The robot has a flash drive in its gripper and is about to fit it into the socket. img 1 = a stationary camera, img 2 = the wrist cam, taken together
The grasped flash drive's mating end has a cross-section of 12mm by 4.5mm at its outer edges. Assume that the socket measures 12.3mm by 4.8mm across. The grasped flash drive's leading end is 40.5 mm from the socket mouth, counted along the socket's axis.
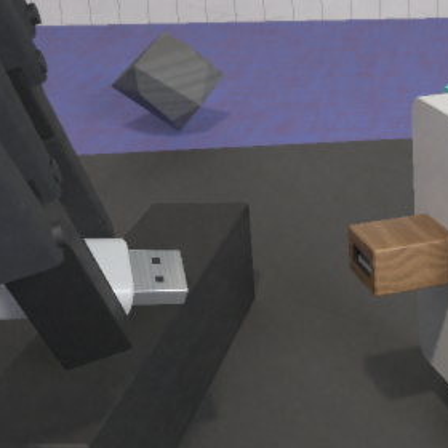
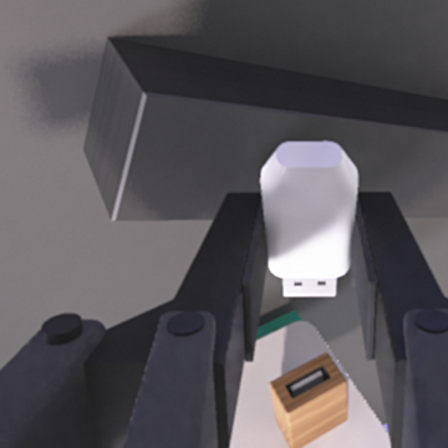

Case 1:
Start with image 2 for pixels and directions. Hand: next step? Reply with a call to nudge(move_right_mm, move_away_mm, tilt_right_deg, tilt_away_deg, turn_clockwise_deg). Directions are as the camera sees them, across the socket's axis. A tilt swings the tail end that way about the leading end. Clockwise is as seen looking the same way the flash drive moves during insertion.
nudge(-2.5, 1.9, -2, 11, -29)
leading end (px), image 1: (182, 276)
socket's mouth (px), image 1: (361, 260)
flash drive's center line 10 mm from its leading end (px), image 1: (135, 277)
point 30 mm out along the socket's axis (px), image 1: (232, 282)
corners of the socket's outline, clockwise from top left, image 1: (352, 242), (369, 259), (370, 279), (353, 261)
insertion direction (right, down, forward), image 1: [0.91, -0.12, 0.39]
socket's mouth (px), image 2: (308, 381)
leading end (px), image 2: (309, 288)
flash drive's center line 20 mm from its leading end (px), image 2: (309, 238)
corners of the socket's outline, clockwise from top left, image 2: (284, 385), (322, 364), (331, 377), (292, 399)
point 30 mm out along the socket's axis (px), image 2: (301, 311)
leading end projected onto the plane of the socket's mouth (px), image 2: (317, 386)
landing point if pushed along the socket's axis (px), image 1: (358, 247)
